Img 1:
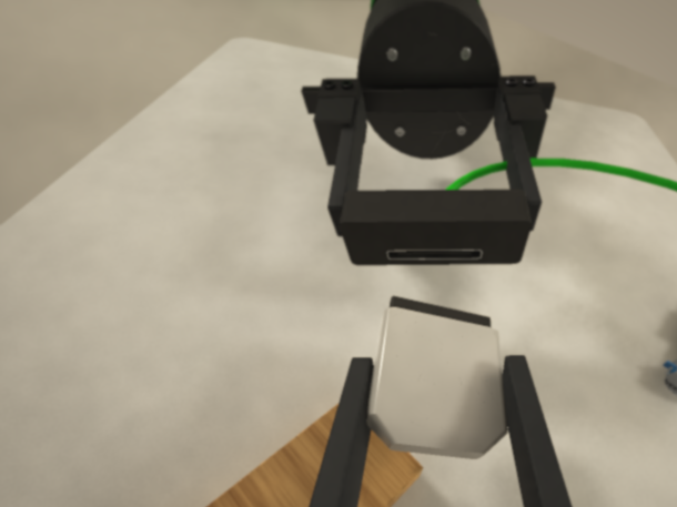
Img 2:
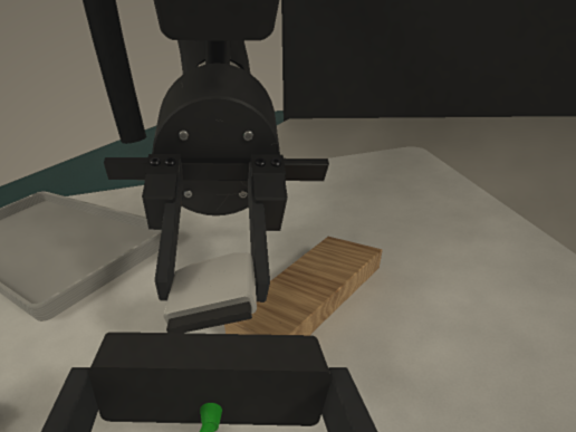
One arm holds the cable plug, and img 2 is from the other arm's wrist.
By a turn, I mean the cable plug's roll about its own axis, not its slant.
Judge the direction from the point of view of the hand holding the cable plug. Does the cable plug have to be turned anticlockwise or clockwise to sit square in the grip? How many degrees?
18° anticlockwise
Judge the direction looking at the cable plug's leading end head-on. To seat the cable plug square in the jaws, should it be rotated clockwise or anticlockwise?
clockwise
